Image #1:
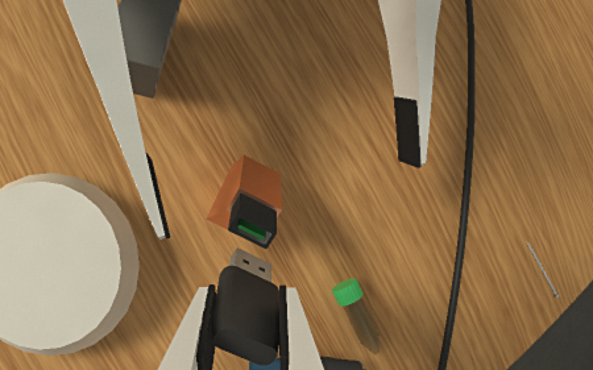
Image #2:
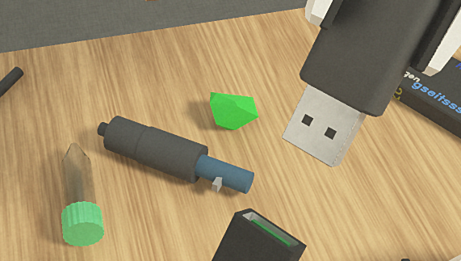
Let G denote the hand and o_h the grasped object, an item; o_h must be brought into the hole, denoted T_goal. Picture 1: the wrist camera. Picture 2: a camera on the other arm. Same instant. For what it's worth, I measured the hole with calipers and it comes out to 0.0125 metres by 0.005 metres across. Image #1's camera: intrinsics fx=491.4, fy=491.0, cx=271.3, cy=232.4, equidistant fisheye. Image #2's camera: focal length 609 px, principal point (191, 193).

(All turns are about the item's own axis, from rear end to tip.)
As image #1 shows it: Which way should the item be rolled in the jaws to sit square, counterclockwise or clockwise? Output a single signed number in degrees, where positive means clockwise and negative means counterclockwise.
-30
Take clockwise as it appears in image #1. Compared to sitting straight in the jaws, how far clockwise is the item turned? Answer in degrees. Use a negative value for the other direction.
30
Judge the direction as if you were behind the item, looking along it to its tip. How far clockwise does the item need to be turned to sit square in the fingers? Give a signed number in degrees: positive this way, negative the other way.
-30
